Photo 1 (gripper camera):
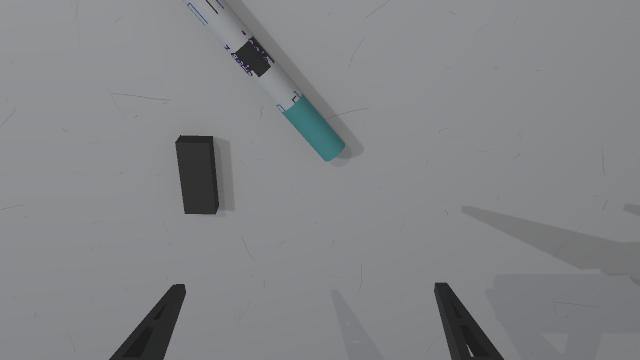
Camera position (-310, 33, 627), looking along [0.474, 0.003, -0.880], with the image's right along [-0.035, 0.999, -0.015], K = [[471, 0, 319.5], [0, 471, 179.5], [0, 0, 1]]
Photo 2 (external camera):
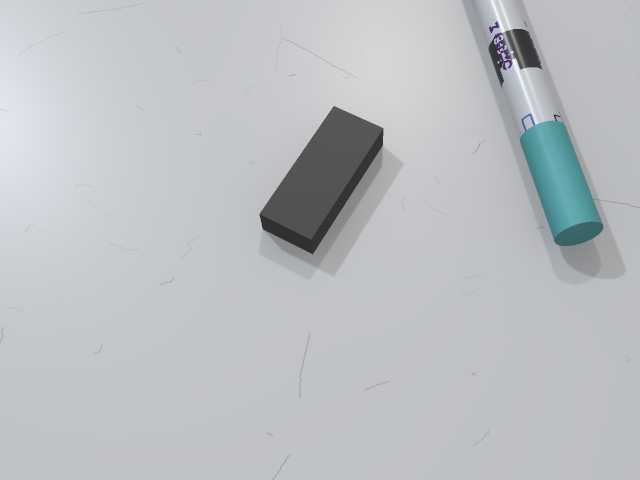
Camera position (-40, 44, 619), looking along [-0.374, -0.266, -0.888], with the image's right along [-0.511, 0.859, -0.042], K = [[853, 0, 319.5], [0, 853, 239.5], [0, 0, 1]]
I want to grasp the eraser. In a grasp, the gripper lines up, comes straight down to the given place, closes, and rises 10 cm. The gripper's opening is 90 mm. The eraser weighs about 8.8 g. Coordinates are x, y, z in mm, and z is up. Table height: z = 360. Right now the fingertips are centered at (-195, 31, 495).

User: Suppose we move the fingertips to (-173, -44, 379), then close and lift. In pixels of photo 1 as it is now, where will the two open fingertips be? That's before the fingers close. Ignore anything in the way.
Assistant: (116, 180) and (265, 179)

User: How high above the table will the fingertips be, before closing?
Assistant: 19 mm

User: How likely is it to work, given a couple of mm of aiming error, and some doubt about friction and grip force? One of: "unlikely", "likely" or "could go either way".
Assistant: unlikely

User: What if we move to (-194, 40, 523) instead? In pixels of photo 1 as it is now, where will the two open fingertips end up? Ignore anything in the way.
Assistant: (190, 350) and (480, 349)

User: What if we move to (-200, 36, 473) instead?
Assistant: (210, 241) and (437, 239)

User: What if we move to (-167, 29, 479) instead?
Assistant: (197, 311) and (411, 310)

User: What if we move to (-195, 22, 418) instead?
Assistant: (208, 184) and (385, 182)

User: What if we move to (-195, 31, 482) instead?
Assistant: (194, 264) and (427, 262)

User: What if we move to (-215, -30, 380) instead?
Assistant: (128, 115) and (289, 113)

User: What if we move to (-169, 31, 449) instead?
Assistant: (216, 264) and (406, 262)

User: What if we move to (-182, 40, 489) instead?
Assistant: (216, 304) and (449, 302)
